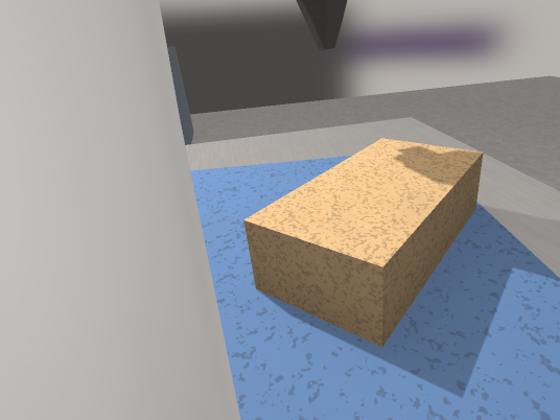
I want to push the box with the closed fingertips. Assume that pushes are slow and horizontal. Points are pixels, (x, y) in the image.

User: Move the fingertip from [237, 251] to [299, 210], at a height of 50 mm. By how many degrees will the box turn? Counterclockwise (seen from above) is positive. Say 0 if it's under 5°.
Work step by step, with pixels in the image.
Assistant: In the image, it goes mostly right.
The center of mass is at [382, 213]. Projected to the push's height, it's at [382, 190].
The push's line passes above the center of mass.
Pushing right, above the center of mass, turns it clockwise.
Answer: -10
